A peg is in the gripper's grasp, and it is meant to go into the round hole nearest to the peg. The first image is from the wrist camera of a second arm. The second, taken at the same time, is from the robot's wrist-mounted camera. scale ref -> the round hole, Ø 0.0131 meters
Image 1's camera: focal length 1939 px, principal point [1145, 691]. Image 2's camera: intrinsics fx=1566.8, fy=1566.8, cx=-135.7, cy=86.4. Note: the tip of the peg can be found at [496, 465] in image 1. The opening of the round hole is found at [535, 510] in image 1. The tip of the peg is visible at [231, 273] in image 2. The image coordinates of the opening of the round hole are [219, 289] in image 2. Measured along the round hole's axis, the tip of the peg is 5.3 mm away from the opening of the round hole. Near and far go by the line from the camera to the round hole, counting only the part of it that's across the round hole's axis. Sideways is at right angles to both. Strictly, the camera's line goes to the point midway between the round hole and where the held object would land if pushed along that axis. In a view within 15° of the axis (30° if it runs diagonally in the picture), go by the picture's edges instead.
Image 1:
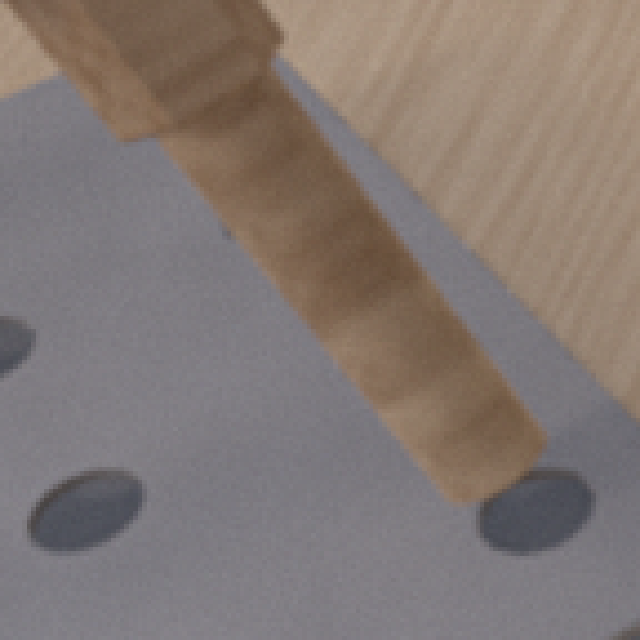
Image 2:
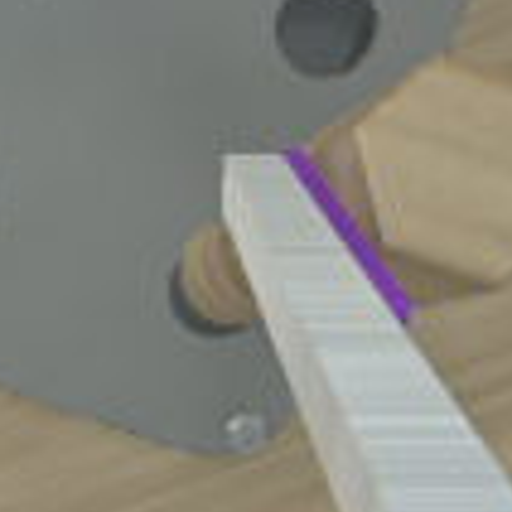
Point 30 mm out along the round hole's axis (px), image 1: [439, 302]
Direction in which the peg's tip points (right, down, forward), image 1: [0.39, 0.69, 0.61]
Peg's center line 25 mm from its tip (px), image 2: [284, 250]
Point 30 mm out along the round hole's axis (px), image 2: [284, 368]
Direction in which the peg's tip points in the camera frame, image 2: [0.00, 0.22, 0.98]
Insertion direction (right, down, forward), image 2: [-0.02, -0.16, 0.99]
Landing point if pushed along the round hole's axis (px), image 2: [221, 261]
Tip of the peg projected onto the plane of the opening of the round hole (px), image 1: [512, 498]

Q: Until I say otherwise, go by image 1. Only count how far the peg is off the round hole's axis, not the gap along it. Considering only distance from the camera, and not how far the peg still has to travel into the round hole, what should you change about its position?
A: Move it closer to the camera

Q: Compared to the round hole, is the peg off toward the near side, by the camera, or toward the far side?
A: Toward the far side, 3.2 mm.

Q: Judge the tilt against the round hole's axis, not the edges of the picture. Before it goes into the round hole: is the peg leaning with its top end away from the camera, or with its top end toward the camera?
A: away

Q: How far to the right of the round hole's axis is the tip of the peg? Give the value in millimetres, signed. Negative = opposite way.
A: -1.8

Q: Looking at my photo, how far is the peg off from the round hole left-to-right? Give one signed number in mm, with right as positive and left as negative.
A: -1.8 mm

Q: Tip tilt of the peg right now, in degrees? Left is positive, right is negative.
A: -11.7°

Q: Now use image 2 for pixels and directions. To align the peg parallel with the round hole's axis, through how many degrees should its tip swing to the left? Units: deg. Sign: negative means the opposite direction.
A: 0.8

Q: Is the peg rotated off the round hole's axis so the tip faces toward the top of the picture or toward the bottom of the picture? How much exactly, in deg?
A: 21.7° down

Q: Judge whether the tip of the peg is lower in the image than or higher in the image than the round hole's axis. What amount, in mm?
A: 3.7 mm higher
